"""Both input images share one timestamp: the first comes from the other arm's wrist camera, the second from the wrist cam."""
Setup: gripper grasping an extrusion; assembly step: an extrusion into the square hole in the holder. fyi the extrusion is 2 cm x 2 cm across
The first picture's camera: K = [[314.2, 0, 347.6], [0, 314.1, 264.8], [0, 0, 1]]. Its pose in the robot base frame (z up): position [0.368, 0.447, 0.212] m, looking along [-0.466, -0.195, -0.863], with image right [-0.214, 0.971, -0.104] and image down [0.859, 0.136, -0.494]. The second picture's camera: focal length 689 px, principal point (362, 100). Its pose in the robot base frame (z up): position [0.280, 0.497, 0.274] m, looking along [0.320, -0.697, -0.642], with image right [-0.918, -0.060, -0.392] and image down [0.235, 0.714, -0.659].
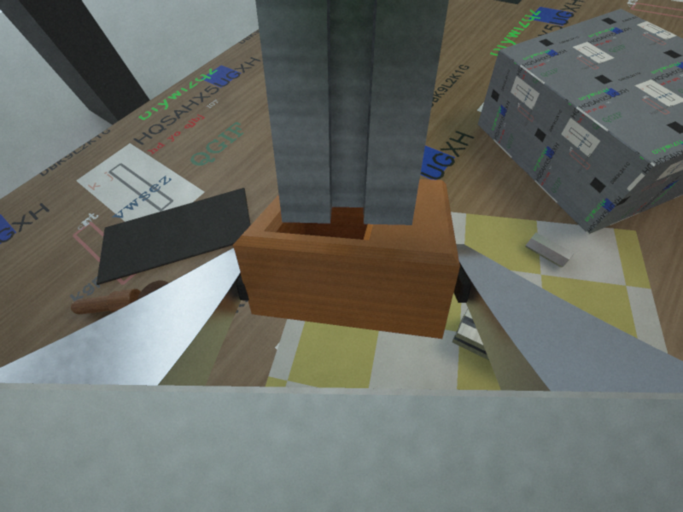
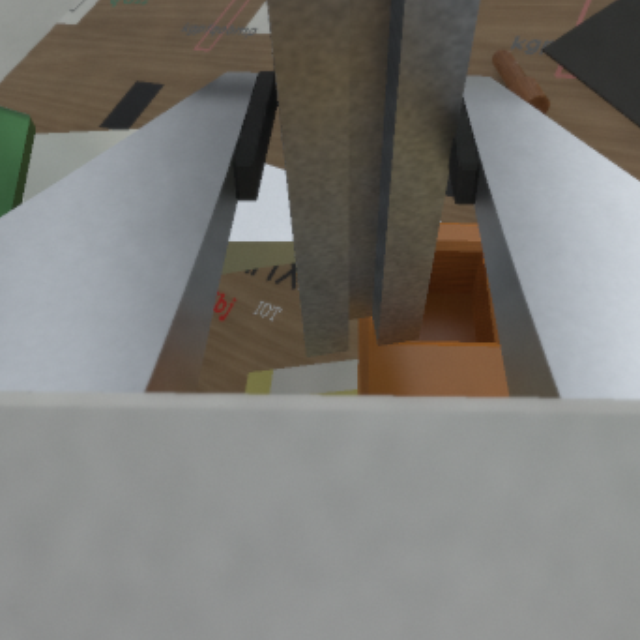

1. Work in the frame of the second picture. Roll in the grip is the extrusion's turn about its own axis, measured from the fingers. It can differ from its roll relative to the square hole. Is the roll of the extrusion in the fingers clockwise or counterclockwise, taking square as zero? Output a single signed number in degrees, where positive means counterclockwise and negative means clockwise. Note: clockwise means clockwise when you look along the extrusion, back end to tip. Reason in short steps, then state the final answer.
Across its tip, its midline runs from (300, 304) to (407, 288)
Square in the fingers, that would run from (300, 295) to (408, 297)
So it's rolled about 10° counterclockwise
=> +10
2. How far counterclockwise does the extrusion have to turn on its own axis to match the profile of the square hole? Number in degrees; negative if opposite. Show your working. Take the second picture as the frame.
Across its tip, its midline runs from (300, 304) to (407, 288)
Matched to the square hole, that would run from (300, 295) to (408, 297)
So it's rolled about 10° counterclockwise
=> -10
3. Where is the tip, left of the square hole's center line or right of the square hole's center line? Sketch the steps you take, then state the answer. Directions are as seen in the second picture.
Tip at (354, 296), square hole at (439, 289)
Gap along the axis ≈ 12.4 mm
Pushed straight in, it lands at (352, 327)
Its miss has a component of 80.7 px left
Scale that way ≈ 4.96 px/mm
Offset = 80.7 / 4.96 = 16.3 mm
=> Left
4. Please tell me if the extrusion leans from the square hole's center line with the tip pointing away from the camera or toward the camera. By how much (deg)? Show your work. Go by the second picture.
If it were straight, the extrusion would be seen about 29° from end-on
It's seen about 27° from end-on
Its back end leans 29 - 27 = 2° toward the camera, so its tip points away from the camera
=> Away, 2°
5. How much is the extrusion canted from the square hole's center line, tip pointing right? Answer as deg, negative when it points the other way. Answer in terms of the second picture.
0
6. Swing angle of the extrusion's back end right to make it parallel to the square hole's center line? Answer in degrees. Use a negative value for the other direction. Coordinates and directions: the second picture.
0
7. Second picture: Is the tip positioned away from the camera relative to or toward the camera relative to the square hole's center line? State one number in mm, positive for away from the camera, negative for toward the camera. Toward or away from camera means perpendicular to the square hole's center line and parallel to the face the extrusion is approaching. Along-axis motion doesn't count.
-11.3
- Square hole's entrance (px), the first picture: (327, 211)
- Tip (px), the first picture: (347, 195)
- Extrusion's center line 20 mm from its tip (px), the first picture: (350, 63)
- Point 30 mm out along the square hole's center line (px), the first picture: (319, 72)
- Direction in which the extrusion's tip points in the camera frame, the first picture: [-0.02, 0.80, 0.60]
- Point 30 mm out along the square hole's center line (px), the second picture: (457, 203)
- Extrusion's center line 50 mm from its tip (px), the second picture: (356, 119)
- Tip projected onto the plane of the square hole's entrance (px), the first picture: (348, 253)
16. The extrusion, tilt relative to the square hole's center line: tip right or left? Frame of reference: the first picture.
Left
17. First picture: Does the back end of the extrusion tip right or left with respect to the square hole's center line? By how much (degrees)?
Right, 2°
